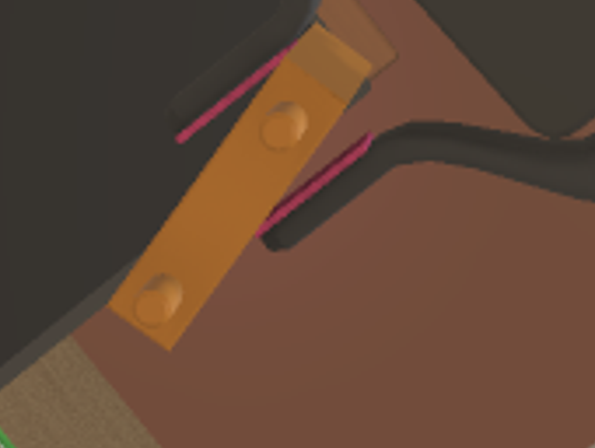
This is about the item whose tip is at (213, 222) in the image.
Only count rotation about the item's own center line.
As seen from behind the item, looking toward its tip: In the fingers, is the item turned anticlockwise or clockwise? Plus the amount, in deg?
15° clockwise

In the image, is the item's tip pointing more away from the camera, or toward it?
Toward

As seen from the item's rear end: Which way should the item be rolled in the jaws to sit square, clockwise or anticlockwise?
Anticlockwise

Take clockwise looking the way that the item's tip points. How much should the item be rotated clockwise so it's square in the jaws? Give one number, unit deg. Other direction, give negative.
-15
